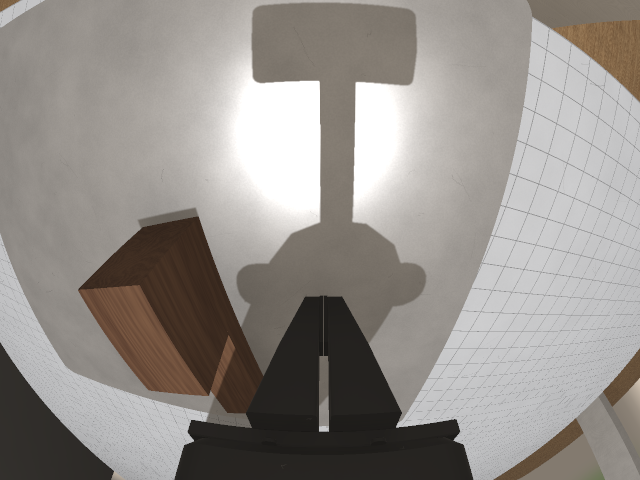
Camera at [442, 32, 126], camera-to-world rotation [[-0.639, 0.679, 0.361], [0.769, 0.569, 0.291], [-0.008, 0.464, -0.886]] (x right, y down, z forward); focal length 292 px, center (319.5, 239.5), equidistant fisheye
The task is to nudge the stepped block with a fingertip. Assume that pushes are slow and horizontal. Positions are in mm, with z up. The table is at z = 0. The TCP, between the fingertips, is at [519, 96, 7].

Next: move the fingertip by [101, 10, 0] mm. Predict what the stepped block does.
It slides, and turns clockwise by about 15° (seen from above).
